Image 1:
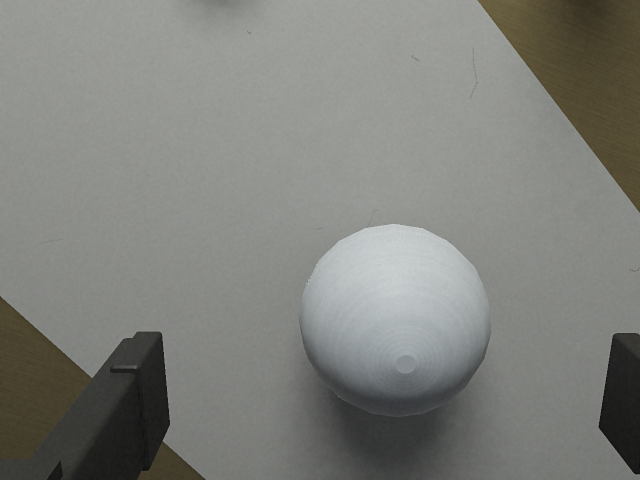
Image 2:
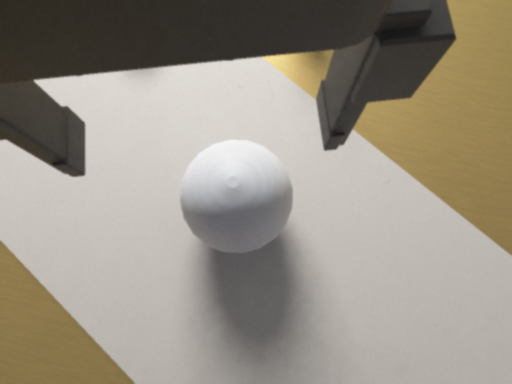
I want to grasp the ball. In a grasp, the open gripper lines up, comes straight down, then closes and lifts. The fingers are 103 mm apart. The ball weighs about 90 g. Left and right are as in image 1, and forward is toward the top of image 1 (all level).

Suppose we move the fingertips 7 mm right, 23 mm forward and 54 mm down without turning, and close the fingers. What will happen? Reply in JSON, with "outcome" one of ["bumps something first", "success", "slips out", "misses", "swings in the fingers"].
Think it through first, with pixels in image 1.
Open fingertips: (230, 226) and (556, 226)
Their height above the table: 44 mm
Way in: clear.
The fingers overlap it by 10 mm from their tips.
They meet a corner or a slope.
That's too steep for friction to hold.
Answer: {"outcome": "slips out"}

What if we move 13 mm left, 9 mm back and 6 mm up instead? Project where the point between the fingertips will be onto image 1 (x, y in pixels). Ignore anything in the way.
(330, 428)

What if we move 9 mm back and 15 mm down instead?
(378, 382)
